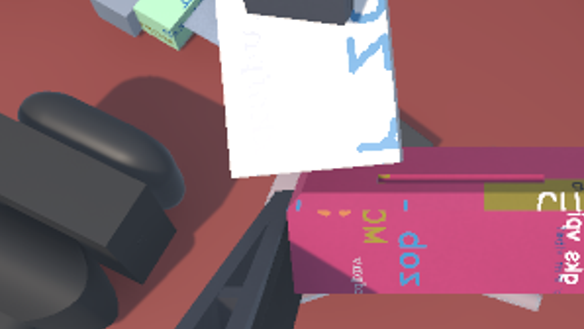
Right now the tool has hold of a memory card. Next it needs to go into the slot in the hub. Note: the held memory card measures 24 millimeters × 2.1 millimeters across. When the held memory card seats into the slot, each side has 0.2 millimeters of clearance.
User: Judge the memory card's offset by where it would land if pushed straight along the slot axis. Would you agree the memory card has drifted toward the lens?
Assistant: Yes

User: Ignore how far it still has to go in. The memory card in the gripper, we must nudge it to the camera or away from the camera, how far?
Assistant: Away from the camera, 4 mm.

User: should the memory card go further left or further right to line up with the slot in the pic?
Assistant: further right

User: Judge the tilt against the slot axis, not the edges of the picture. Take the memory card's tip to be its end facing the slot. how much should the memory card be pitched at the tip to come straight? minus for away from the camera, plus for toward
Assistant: -26.1°

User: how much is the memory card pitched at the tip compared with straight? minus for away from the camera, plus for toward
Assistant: +26.1°

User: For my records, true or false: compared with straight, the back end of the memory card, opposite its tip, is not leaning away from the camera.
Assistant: False

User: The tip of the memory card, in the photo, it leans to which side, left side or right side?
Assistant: right

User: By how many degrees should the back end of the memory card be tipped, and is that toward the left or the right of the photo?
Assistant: 3.0°, toward the right.
